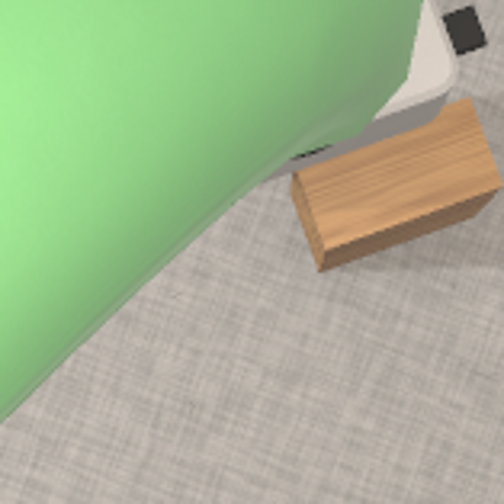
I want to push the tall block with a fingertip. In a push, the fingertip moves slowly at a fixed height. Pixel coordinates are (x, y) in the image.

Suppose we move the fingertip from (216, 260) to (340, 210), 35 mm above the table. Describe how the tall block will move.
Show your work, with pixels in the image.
In the image, it goes mostly right.
The center of mass is at (389, 190).
The push's line passes through the center of mass.
Pushing right, through the center of mass, slides it with almost no turn.
Answer: It slides along with almost no turn.
